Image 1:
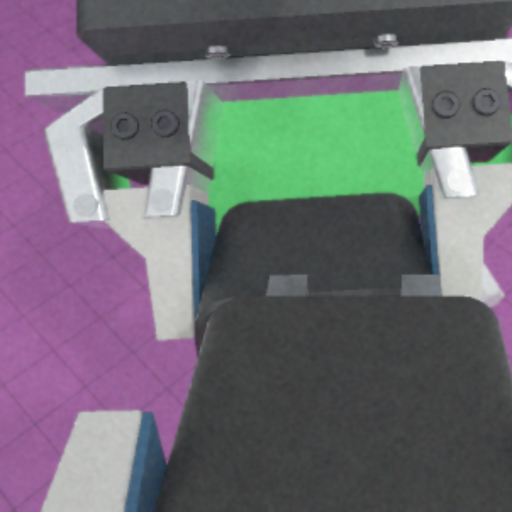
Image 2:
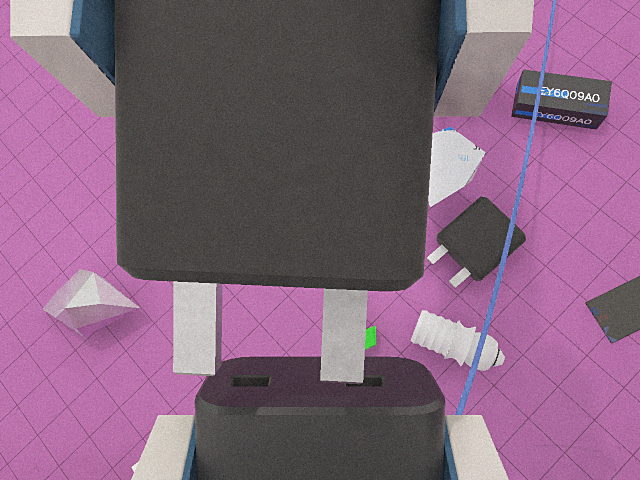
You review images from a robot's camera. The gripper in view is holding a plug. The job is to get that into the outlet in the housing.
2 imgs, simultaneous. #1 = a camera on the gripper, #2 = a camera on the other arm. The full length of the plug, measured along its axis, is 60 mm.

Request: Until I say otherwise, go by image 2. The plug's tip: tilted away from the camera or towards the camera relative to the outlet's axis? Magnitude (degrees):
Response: 0°
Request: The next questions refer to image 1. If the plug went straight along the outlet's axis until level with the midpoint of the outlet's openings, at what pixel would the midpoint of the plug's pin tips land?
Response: [353, 256]
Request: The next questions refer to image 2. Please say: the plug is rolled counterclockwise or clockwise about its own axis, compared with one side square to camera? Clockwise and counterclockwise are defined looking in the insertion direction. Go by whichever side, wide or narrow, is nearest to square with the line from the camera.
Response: Clockwise
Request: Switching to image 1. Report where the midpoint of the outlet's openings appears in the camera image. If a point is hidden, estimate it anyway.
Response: [331, 351]
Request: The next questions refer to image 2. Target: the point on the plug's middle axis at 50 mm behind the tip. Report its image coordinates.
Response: [278, 33]
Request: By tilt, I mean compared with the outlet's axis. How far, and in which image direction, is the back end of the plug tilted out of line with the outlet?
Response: 2° to the right
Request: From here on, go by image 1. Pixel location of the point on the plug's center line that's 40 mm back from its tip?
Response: [351, 455]
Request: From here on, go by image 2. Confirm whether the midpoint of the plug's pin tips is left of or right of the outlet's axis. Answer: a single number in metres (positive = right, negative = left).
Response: -0.0064
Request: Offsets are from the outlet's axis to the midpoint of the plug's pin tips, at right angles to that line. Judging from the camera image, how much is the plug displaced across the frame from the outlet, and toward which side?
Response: 6.4 mm toward the left
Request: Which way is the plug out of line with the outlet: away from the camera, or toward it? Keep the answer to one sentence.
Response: It is out of line toward the camera.
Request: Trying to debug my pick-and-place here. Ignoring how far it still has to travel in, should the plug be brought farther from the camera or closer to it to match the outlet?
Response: Farther
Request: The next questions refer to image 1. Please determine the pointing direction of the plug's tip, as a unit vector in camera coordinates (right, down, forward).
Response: [0.02, -0.35, 0.94]
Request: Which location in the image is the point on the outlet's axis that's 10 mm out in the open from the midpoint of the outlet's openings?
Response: [331, 386]
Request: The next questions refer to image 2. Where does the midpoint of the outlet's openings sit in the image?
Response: [307, 380]
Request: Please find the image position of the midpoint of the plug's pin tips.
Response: [269, 375]
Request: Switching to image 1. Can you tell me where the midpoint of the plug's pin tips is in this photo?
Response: [354, 283]
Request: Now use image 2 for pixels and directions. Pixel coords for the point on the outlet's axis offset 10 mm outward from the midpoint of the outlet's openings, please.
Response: [307, 330]
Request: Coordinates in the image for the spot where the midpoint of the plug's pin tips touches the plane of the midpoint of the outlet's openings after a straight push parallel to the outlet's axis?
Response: [269, 431]
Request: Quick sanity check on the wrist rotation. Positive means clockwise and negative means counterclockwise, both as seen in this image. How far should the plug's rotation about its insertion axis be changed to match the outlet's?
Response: -3°
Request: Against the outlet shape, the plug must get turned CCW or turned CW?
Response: CCW
